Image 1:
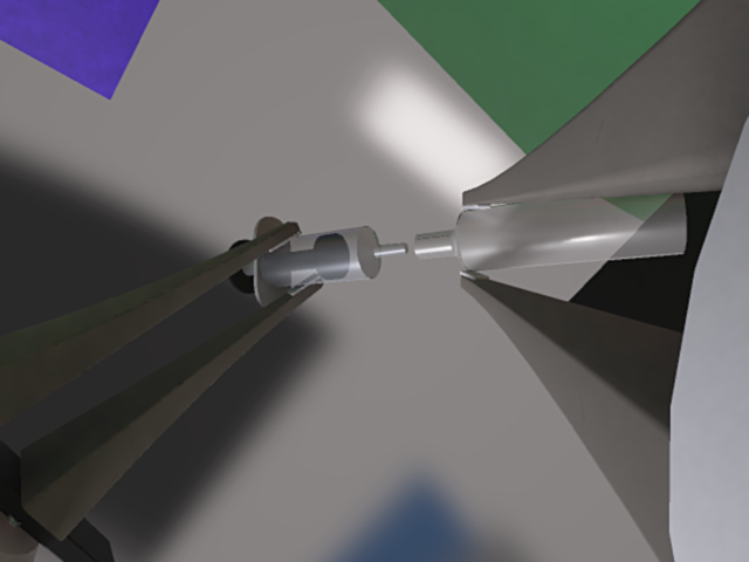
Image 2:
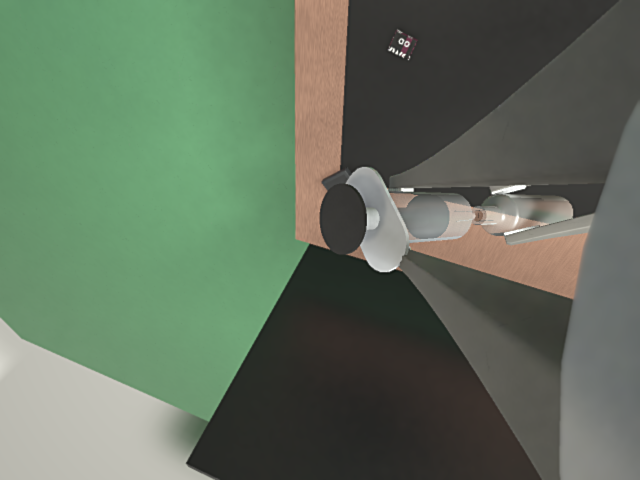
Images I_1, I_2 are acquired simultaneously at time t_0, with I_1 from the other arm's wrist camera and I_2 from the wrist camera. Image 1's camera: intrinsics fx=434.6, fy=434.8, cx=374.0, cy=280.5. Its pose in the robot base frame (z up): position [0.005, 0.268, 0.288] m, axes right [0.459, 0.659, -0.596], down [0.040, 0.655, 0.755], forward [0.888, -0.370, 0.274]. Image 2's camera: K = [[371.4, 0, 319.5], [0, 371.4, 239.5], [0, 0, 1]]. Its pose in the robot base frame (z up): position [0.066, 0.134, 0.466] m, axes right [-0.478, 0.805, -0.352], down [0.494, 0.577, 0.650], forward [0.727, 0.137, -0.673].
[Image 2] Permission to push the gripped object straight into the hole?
Yes. It's lined up and straight, so guide it straight in.
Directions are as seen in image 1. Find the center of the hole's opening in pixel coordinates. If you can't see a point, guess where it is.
[418, 246]
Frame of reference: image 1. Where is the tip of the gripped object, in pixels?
[406, 248]
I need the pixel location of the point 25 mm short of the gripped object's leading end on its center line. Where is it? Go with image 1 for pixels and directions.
[348, 254]
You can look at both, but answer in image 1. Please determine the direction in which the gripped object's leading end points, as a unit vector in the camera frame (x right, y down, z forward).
[0.89, -0.07, -0.45]
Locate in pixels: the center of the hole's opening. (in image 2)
[477, 215]
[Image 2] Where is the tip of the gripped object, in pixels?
[471, 215]
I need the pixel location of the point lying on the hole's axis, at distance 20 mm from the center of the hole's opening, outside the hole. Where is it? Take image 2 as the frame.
[451, 216]
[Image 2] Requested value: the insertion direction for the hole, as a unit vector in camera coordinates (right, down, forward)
[0.82, -0.05, 0.57]
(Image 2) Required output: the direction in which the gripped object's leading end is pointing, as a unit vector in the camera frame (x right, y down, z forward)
[0.82, -0.05, 0.58]
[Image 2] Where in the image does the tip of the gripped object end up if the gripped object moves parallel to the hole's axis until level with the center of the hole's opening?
[477, 215]
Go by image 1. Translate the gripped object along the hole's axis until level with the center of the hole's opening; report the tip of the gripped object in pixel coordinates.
[418, 246]
